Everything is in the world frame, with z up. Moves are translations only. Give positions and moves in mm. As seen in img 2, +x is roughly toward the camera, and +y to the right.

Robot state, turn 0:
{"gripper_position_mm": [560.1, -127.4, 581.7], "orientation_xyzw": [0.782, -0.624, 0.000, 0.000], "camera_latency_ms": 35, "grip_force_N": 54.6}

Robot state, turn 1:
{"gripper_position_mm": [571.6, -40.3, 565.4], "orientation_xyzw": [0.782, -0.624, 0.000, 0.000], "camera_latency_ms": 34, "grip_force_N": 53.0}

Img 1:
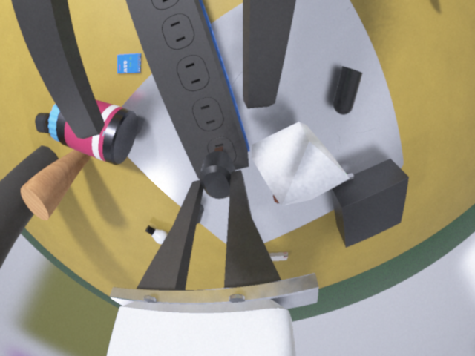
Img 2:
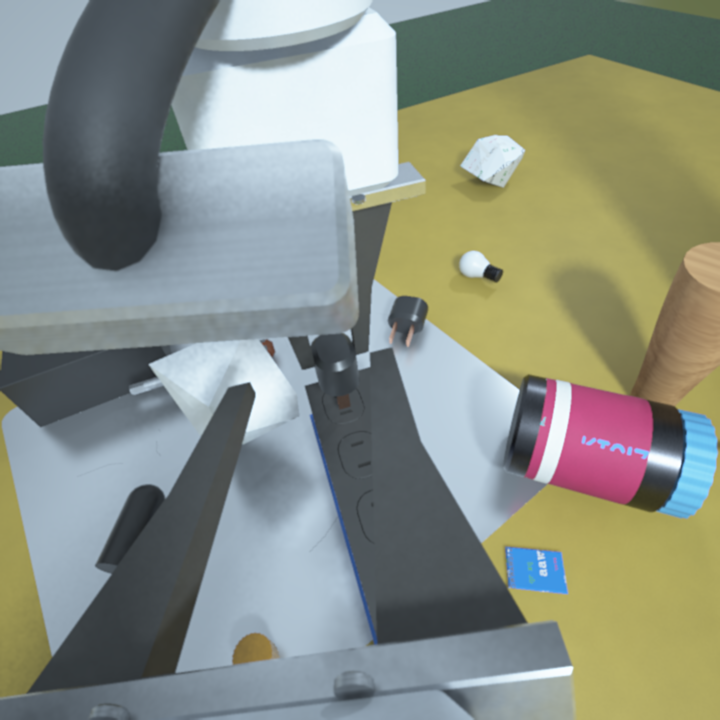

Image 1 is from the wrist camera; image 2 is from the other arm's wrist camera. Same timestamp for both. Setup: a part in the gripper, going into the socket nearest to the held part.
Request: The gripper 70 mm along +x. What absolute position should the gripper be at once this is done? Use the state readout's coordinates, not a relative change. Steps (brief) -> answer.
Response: Now at [571.6, -40.3, 565.4]
Move by [70.0, 0.0, 0.0]
x: 571.6 + 70.0 = 641.6
y: -40.3 + 0.0 = -40.3
z: 565.4 + 0.0 = 565.4
Answer: [641.6, -40.3, 565.4]
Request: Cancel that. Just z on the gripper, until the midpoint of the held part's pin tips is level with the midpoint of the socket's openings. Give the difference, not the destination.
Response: [0.0, 0.0, -4.6]
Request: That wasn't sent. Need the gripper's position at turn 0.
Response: [560.1, -127.4, 581.7]
